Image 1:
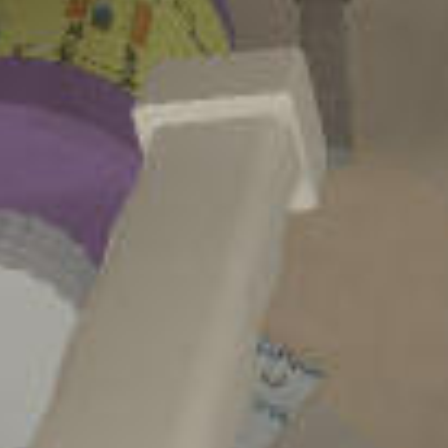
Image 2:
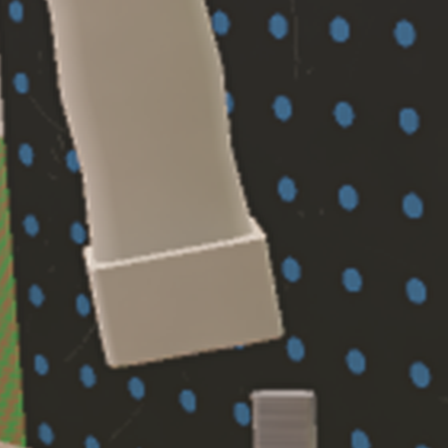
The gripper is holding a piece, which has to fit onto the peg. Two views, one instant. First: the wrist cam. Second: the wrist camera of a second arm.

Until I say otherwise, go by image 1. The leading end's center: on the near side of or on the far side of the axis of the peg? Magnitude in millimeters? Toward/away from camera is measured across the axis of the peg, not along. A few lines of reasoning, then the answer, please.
Image 1: leading end at (239, 108), peg at (326, 157)
Image 2: leading end at (190, 339), peg at (282, 394)
Let g be the gap along the axis, d the offset away from image 1's camera, and s the offset to the right in image 1
s ≈ -8.8 mm
In image 1 it looks -4.7 mm out along the axis: 0.53 g + 0.85 d + 0.04 s = -4.7
In image 2 it looks 5.2 mm out along the axis: 0.97 g - 0.26 d - 0.03 s = 5.2
Solving: g = 3.2 mm, d = -7.1 mm
Final answer: 7.1 mm to the near side
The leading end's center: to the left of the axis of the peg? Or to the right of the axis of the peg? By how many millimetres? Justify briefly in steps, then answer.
Leading end at (239, 108), peg at (326, 157)
Gap along the axis ≈ 3.2 mm
Pushed straight on, it lands at (240, 91)
Its miss has a component of 86.9 px left
Scale that way ≈ 9.9 px/mm
Offset = 86.9 / 9.9 = 8.8 mm
Final answer: 8.8 mm left
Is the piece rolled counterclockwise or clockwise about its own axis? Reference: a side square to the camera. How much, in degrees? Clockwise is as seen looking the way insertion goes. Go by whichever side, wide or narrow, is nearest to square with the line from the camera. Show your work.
Across its leading end, its midline runs from (165, 115) to (316, 100)
Square to the camera, that would run from (165, 82) to (314, 134)
So it's rolled about 28° counterclockwise
Final answer: 28 degrees counterclockwise
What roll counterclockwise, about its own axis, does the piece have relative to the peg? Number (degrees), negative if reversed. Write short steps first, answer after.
Across its leading end, its midline runs from (165, 115) to (316, 100)
Matched to the peg, that would run from (163, 98) to (318, 118)
So it's rolled about 14° counterclockwise
Final answer: 14
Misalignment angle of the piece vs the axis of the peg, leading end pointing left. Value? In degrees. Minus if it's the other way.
-7
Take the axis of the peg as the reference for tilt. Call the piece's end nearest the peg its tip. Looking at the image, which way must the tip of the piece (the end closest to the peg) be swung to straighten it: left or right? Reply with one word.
left
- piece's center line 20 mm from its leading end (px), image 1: (203, 223)
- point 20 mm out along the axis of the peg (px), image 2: (270, 170)
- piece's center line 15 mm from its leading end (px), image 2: (159, 180)
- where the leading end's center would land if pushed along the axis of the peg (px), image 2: (192, 374)
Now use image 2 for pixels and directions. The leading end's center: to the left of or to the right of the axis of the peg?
left
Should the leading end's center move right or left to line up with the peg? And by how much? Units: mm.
7.7 mm right
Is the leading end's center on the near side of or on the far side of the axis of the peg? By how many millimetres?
8.2 mm to the far side
